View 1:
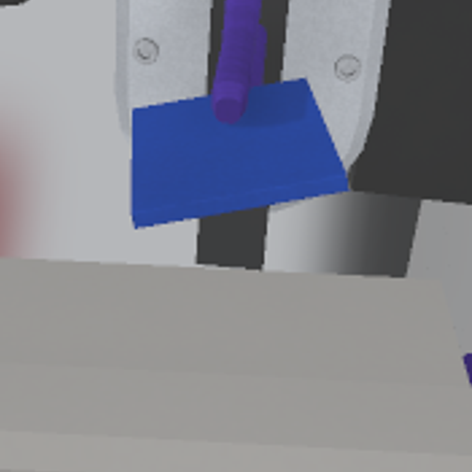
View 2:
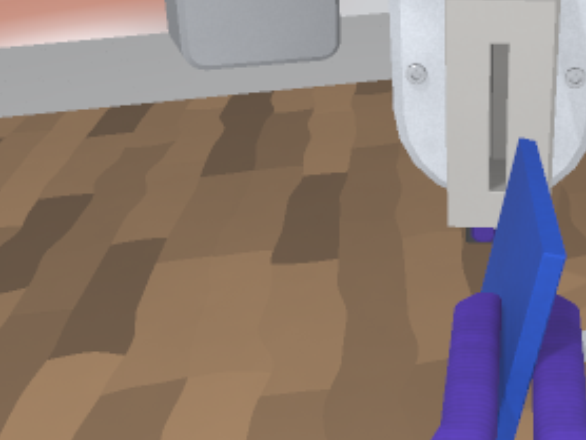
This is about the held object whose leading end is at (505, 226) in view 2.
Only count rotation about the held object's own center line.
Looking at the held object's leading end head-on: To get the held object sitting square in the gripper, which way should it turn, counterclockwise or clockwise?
clockwise

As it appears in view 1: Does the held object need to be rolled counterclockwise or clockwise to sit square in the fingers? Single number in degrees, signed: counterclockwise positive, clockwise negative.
-13
